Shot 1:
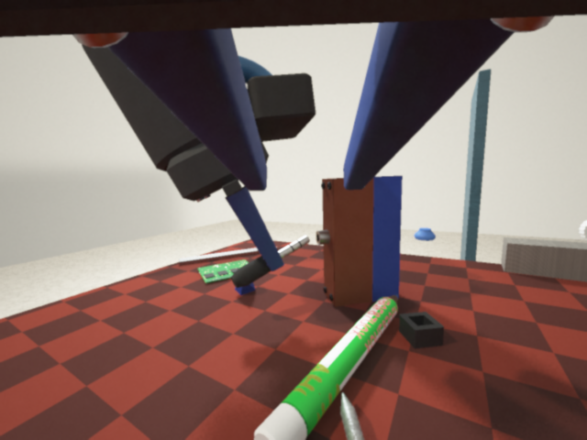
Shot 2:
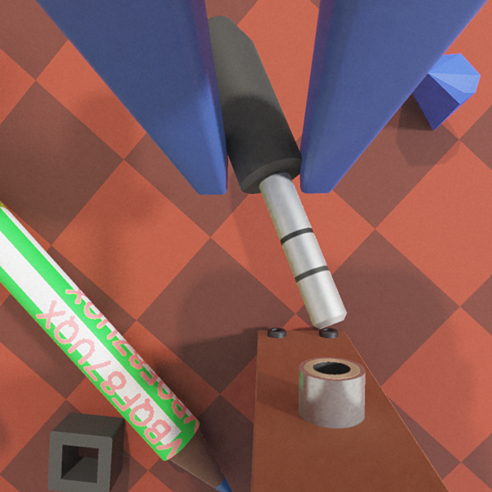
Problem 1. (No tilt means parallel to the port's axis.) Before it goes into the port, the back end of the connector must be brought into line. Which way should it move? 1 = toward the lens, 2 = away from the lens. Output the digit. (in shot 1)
2
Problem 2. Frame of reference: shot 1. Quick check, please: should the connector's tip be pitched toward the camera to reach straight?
Yes
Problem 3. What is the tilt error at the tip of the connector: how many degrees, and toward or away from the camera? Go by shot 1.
16° away from the camera
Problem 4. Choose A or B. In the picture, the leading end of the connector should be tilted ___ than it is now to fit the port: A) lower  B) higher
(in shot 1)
A
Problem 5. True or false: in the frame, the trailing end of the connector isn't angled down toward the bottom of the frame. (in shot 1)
False
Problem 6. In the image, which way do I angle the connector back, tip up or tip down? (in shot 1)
Tip down
